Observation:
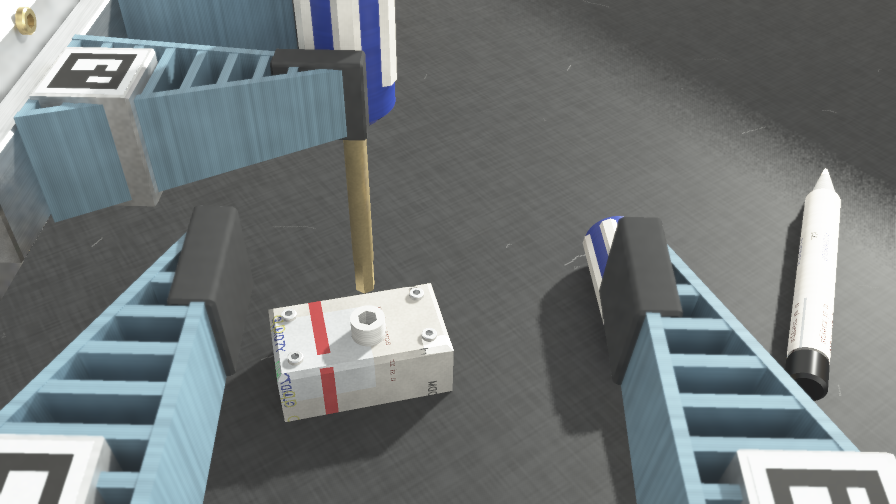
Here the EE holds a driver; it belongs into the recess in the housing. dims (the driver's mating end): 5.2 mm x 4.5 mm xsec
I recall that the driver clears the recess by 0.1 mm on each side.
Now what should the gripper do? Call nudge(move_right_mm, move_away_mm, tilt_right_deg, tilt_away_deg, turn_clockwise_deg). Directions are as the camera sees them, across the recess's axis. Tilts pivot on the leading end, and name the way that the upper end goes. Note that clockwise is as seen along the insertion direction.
nudge(0.0, 0.0, 0, 0, -15)
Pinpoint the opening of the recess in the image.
[367, 317]
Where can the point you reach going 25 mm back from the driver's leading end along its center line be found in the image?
[360, 212]
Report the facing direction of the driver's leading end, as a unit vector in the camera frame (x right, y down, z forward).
[-0.01, 0.74, 0.67]
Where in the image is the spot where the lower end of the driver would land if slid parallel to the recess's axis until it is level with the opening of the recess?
[367, 317]
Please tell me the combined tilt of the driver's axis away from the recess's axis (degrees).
0
